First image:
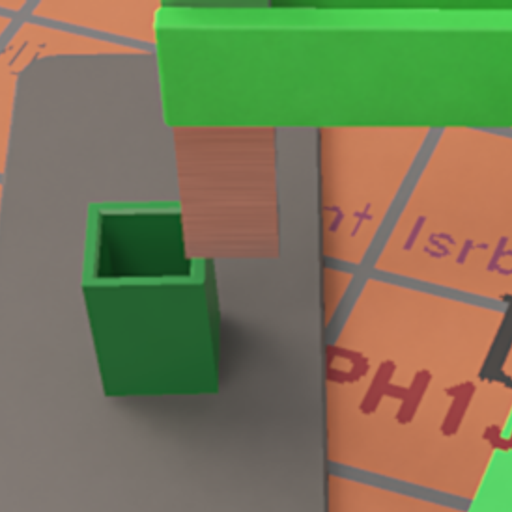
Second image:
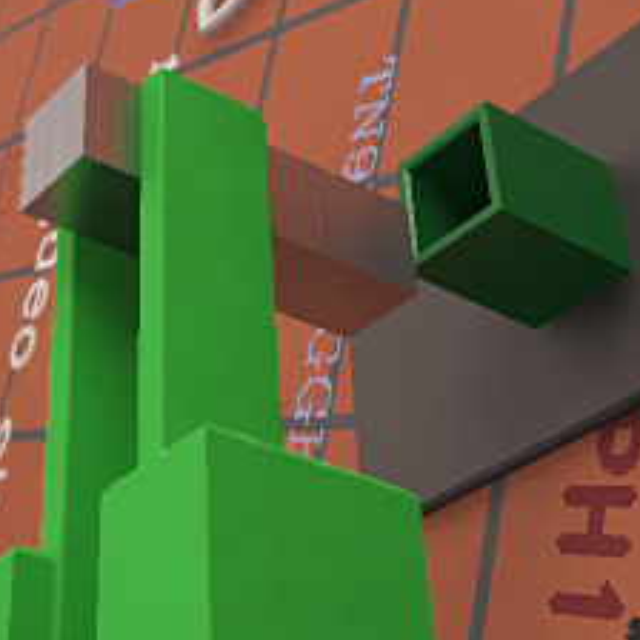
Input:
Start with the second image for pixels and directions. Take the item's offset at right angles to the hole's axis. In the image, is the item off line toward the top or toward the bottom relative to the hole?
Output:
Toward the bottom
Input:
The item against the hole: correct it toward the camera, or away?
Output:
away
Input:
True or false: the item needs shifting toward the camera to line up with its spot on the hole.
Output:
False
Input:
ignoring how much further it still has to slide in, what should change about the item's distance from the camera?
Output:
make it farther
